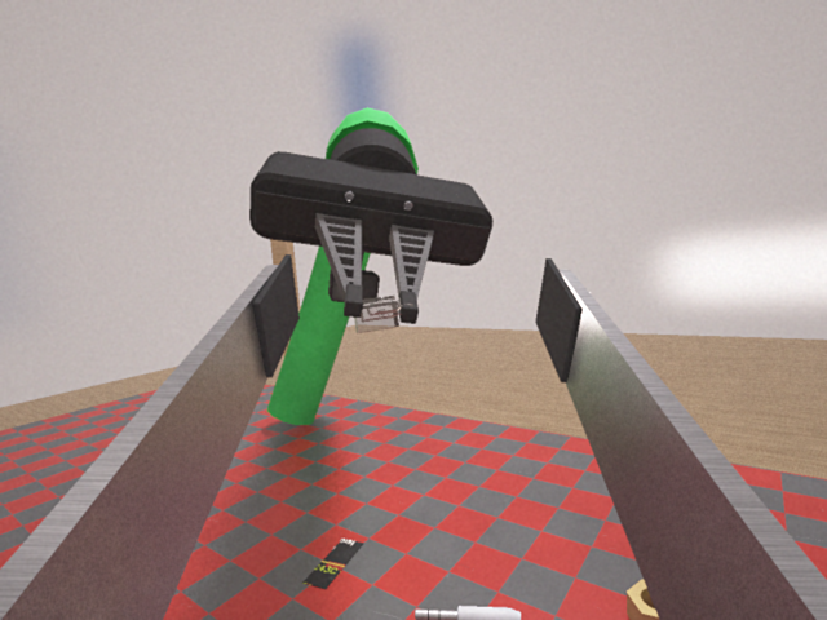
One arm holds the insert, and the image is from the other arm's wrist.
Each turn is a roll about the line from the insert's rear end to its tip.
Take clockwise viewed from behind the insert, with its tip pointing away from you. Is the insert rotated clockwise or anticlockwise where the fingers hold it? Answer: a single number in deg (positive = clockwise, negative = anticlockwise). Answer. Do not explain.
+14.5
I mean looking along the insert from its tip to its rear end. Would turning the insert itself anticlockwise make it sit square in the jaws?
no
